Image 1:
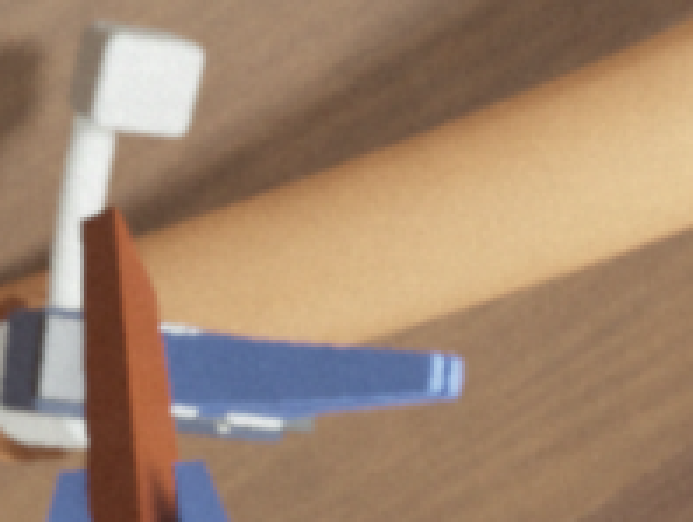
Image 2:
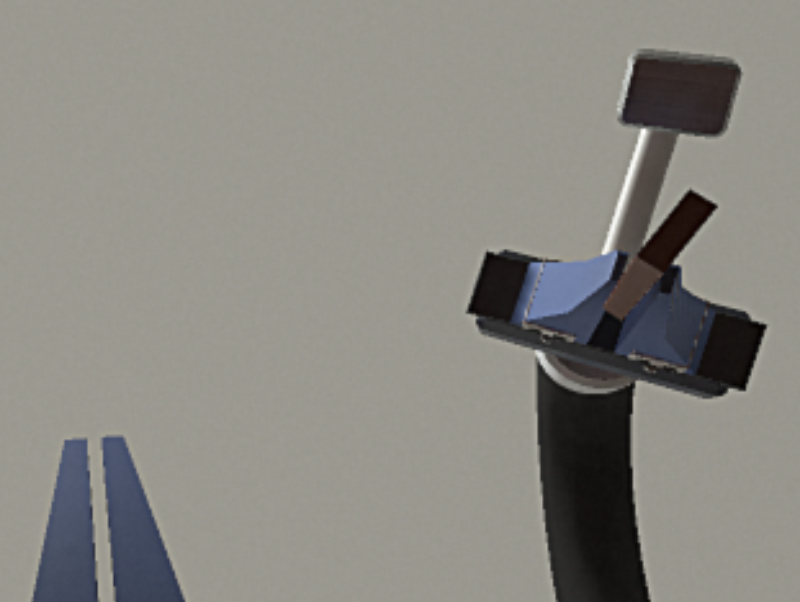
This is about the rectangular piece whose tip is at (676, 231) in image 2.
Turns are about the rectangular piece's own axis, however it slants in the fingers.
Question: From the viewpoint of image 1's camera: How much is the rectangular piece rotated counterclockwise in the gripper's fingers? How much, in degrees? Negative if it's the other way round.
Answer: 19
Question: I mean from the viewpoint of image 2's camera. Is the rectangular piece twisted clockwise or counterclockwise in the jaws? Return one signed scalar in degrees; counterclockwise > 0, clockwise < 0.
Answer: -19
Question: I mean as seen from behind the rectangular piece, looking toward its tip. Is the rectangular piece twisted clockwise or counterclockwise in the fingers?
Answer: counterclockwise
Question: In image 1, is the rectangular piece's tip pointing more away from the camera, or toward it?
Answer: away
